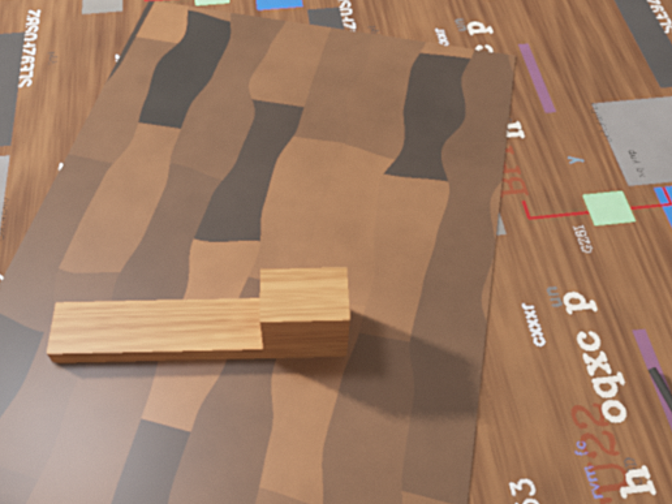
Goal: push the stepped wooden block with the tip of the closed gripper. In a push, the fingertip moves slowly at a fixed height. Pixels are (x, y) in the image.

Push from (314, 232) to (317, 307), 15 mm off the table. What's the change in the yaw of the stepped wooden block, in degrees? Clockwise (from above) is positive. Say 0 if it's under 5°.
13

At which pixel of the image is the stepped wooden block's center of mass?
(243, 320)

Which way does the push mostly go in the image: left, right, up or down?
down
